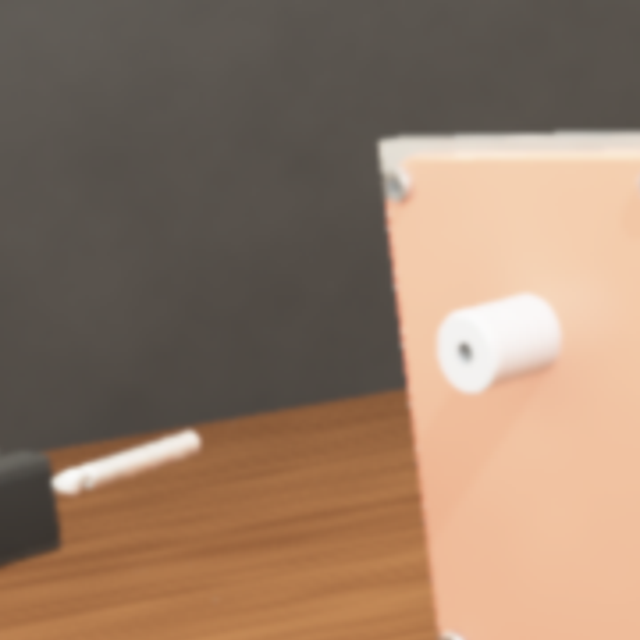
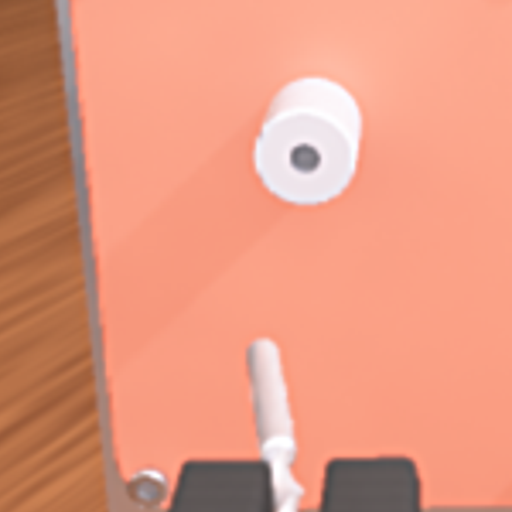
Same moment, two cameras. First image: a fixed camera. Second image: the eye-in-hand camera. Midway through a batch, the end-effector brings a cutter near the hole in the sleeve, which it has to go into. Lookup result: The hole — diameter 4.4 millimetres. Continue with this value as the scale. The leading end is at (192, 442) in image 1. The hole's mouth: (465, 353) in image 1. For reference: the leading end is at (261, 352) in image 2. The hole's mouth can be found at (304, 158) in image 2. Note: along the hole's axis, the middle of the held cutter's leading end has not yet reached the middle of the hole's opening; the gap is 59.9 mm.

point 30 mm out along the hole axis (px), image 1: (334, 390)
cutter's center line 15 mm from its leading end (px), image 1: (126, 464)
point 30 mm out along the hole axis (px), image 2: (286, 235)
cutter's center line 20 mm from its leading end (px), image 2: (275, 438)
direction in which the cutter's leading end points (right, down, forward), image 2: [-0.16, -0.34, 0.93]
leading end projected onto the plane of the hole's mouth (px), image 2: (304, 172)
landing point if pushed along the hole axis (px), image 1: (466, 365)
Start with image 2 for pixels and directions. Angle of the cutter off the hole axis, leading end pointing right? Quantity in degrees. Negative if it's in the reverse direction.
-9
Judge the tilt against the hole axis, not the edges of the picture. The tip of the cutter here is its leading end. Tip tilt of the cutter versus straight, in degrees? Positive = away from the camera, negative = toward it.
+3°
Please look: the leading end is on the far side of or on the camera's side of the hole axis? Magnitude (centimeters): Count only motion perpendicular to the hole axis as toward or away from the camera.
0.20 cm to the far side
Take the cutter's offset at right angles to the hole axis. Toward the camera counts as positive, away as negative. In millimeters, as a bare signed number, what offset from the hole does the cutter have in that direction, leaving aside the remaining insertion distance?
-2.0
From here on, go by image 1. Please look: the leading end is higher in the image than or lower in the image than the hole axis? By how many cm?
0.19 cm lower
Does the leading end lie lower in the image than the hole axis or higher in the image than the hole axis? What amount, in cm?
0.19 cm lower
